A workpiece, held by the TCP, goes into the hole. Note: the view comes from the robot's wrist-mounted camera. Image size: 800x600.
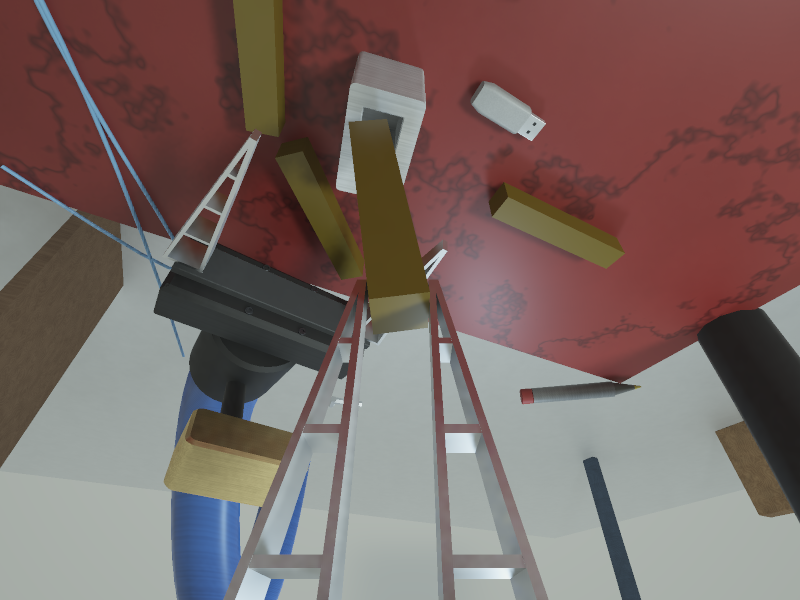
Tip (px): (369, 138)
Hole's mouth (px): (379, 132)
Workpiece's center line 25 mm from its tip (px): (374, 167)
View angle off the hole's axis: 26°
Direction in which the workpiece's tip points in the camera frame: [-0.16, -0.76, 0.63]
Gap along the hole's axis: 9.1 mm
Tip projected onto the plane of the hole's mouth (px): (370, 129)
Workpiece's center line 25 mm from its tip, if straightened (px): (365, 166)

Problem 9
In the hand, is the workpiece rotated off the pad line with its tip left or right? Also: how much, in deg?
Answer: 9° left

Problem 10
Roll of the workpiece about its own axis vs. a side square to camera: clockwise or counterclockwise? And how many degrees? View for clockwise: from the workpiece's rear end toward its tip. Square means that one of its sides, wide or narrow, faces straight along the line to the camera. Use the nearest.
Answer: 5° clockwise

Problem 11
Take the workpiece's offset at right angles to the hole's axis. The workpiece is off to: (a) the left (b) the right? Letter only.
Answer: a

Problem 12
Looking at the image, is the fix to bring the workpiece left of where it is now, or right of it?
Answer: The fix is to bring it right.

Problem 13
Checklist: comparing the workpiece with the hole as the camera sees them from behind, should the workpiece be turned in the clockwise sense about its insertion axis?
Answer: Yes

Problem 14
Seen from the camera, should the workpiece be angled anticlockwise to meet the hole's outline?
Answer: No

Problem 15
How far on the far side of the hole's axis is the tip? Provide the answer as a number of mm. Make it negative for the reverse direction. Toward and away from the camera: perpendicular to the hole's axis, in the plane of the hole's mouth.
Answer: -0.4

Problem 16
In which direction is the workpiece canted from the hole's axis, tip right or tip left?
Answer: Left

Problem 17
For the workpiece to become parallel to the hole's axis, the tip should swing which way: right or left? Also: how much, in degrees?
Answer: 9° right
